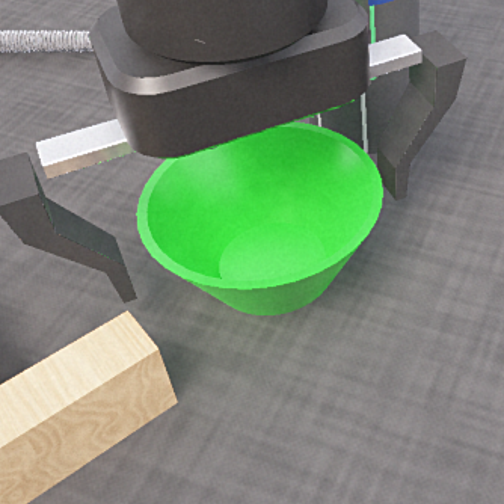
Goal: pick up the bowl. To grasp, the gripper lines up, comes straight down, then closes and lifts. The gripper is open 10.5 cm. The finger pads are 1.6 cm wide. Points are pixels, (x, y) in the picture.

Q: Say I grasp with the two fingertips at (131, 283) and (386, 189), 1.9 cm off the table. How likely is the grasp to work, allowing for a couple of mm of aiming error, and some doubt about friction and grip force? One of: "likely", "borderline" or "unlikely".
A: likely
